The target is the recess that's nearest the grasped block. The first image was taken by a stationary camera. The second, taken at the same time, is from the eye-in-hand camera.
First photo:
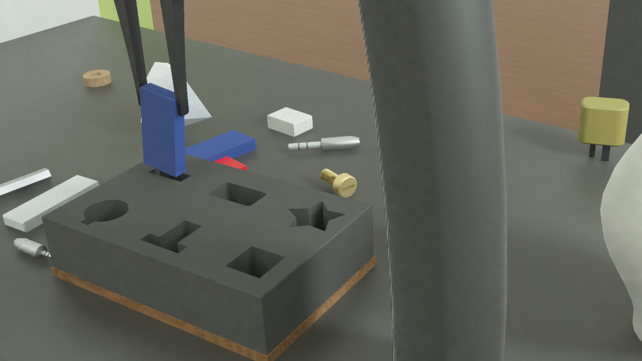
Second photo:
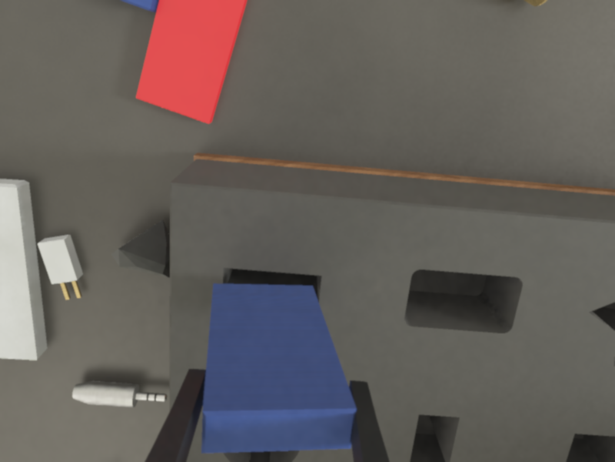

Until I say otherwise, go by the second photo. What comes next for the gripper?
Swing the grasped block's tail end 8° to the left, pivoting on its leading end. Shift the grasped block 2 mm to the right and 2 mm toward the viewer. Then guide it straight in.
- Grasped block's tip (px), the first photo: [164, 168]
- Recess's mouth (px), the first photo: [169, 173]
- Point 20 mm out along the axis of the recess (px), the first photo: [166, 149]
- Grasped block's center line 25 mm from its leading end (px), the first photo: [163, 138]
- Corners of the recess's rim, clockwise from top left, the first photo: [148, 172], [158, 166], [191, 175], [180, 181]
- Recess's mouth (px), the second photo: [271, 287]
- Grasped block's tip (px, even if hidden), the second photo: [262, 298]
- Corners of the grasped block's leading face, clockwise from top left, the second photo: [215, 284], [310, 286], [307, 311], [214, 310]
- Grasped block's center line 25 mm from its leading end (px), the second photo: [267, 338]
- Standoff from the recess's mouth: 5 mm
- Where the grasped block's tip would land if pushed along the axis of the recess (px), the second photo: [263, 291]
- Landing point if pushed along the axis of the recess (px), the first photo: [165, 174]
